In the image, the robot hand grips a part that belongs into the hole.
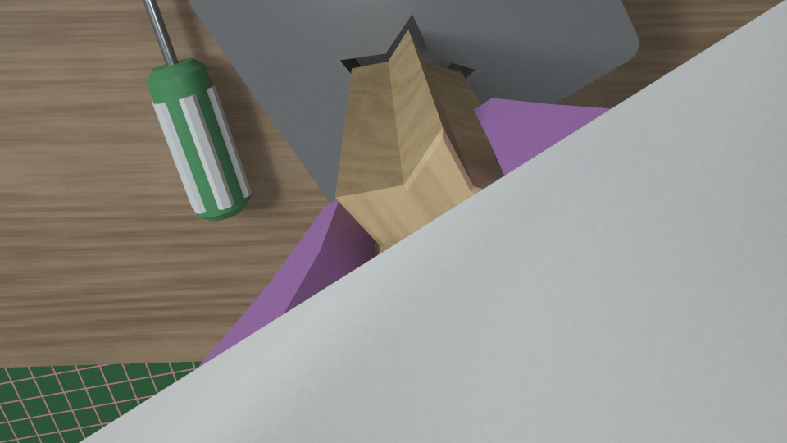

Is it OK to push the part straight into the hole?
No. Turn the part 2 degrees clockwise, as seen from its rear end. Then push it straight in.
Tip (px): [405, 87]
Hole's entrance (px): [406, 87]
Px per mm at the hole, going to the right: 3.3
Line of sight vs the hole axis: 12 degrees
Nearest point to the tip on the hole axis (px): [406, 87]
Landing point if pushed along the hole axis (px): [405, 87]
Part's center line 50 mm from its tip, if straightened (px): [415, 133]
